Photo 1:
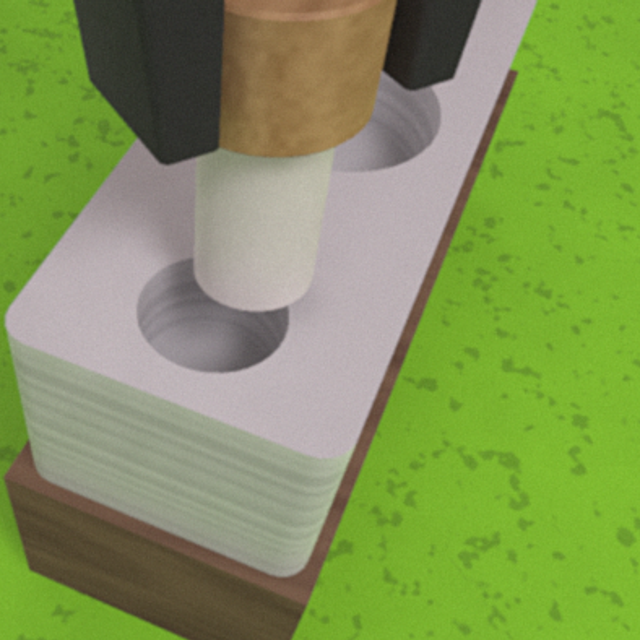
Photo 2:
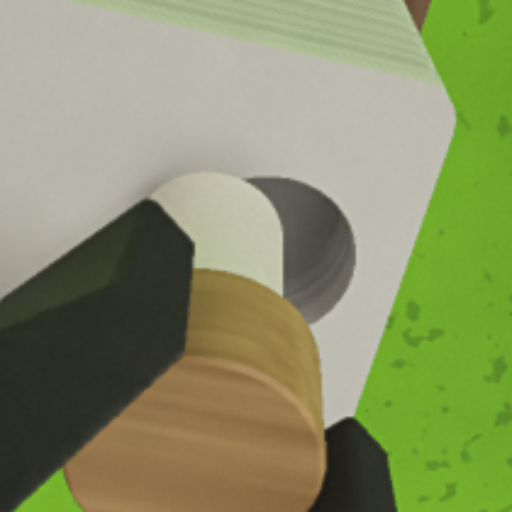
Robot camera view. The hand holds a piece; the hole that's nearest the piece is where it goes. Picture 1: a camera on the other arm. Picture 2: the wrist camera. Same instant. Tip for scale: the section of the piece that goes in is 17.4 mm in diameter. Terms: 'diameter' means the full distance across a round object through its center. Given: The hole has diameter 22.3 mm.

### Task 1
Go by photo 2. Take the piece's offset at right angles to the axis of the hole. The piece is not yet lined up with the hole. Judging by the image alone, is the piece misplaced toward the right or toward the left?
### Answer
Toward the left
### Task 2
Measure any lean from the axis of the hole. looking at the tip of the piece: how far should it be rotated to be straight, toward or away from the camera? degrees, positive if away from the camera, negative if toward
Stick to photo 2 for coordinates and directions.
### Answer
+2.6°
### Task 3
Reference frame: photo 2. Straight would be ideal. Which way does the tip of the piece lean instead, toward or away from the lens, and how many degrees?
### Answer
Toward the lens, 2.6°
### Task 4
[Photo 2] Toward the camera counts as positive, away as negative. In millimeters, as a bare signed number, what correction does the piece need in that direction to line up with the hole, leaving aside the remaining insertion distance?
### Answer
-5.2
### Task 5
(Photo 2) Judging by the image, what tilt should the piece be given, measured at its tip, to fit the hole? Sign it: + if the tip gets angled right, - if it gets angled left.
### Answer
-4.2°
